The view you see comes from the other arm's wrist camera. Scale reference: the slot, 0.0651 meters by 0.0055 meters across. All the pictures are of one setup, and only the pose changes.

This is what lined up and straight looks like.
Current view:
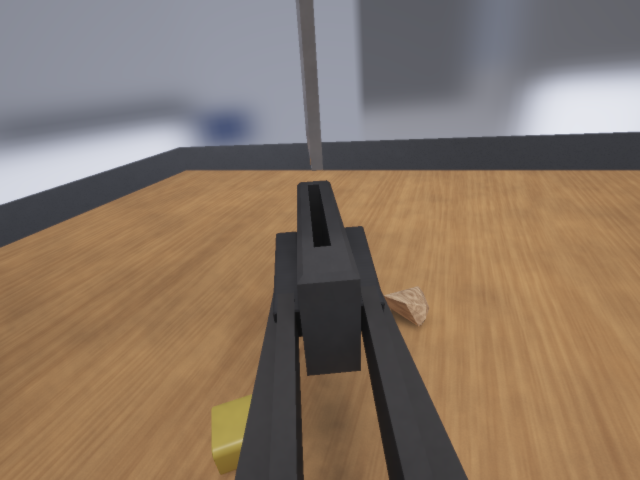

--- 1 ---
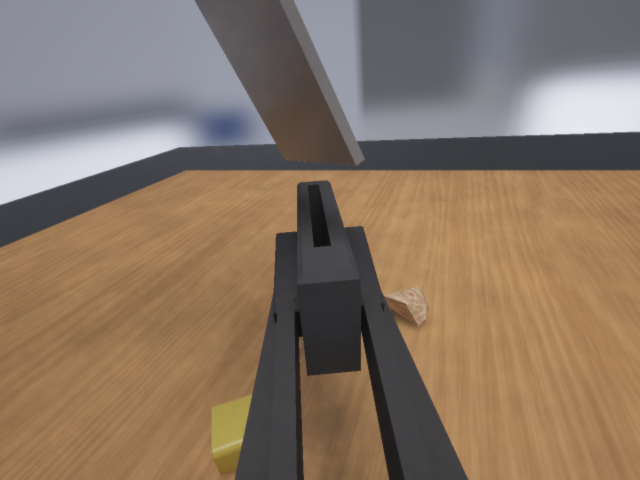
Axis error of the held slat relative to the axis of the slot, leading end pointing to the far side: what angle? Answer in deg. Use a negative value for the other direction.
1

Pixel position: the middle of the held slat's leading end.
[315, 159]

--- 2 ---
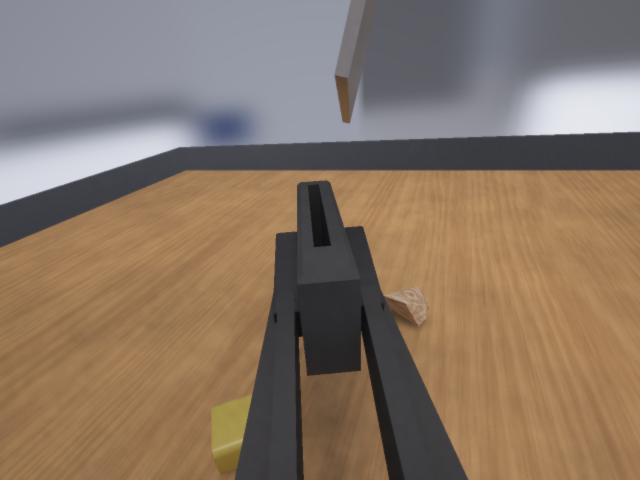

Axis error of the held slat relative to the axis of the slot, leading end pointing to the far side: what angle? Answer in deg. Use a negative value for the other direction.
-15

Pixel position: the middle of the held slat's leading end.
[344, 106]

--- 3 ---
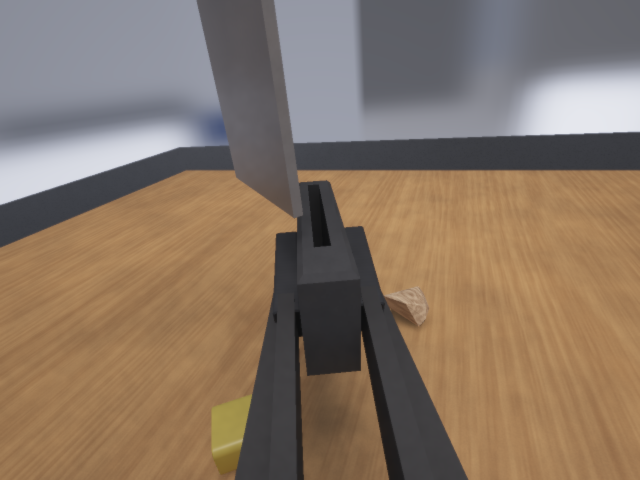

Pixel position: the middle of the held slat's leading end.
[263, 193]

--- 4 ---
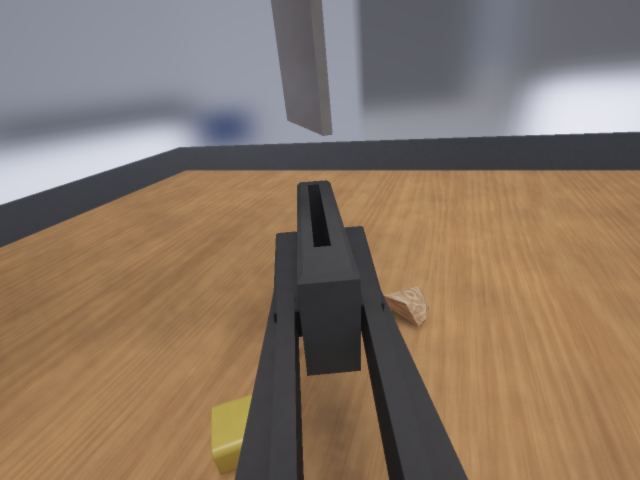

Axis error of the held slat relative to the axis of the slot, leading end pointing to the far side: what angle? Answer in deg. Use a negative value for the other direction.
-1

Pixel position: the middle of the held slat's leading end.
[305, 126]

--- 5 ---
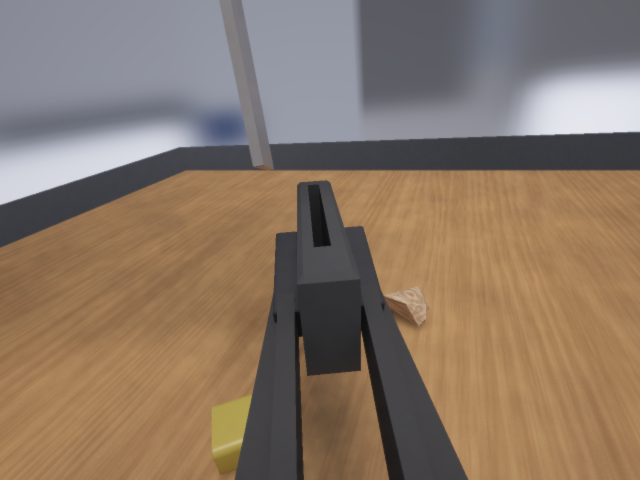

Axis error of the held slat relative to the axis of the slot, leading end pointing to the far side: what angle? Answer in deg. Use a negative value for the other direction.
-15

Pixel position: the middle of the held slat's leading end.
[266, 168]

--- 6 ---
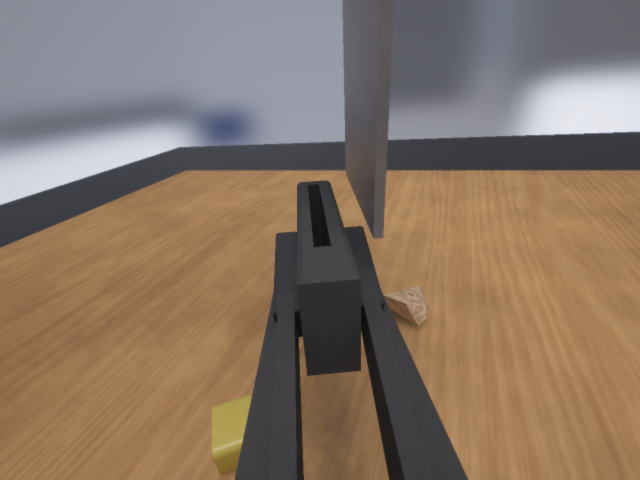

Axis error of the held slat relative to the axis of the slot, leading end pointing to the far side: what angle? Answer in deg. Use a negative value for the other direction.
3

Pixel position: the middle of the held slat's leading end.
[360, 199]

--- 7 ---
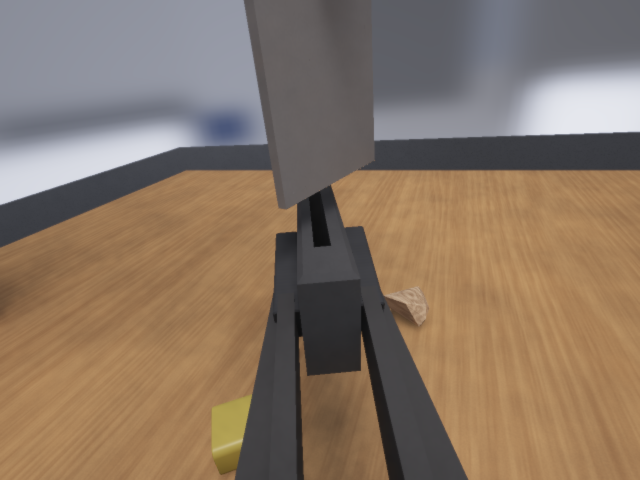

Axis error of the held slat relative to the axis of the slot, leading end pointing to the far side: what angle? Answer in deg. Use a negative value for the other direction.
0

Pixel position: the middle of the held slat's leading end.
[334, 180]
